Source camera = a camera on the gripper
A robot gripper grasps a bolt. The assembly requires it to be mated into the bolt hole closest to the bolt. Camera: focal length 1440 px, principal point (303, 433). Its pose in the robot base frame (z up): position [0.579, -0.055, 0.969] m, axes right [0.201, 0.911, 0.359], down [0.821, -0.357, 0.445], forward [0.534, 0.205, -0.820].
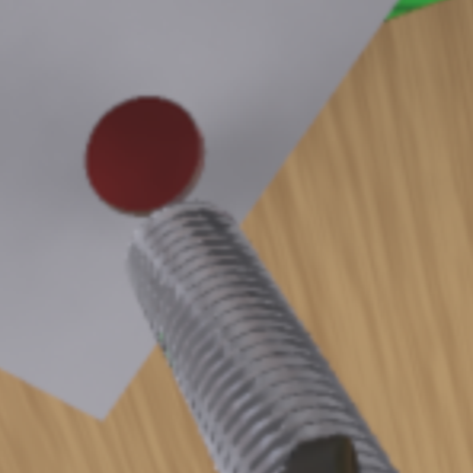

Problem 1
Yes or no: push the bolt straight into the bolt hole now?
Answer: No. Swing the bolt's rear end 2° to the right and 7° toward the top of the picture, pivoting on its tip. Shift the bolt 9 mm toward the top of the picture. Then slide it straight in.
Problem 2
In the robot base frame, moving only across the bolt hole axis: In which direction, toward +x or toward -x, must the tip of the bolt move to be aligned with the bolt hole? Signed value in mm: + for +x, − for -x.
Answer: -9
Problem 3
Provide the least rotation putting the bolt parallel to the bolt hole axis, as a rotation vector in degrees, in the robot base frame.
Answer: [-4, -6, 0]
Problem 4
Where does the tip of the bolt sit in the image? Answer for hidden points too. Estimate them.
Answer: (185, 255)
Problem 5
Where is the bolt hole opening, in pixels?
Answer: (146, 157)
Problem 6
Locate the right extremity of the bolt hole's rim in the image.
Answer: (205, 150)
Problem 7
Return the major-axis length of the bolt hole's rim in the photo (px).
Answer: 125 px
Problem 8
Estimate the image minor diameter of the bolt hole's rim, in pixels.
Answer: 117 px
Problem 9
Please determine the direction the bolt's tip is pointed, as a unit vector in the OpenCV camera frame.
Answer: [-0.32, -0.56, 0.77]
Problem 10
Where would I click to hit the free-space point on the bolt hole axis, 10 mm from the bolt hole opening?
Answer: (162, 175)
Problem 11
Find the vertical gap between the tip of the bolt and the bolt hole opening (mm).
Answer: 22 mm
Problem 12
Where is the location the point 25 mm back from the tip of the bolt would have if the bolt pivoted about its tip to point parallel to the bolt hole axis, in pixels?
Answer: (236, 315)
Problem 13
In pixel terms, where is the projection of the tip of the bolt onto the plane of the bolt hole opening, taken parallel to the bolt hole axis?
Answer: (147, 211)
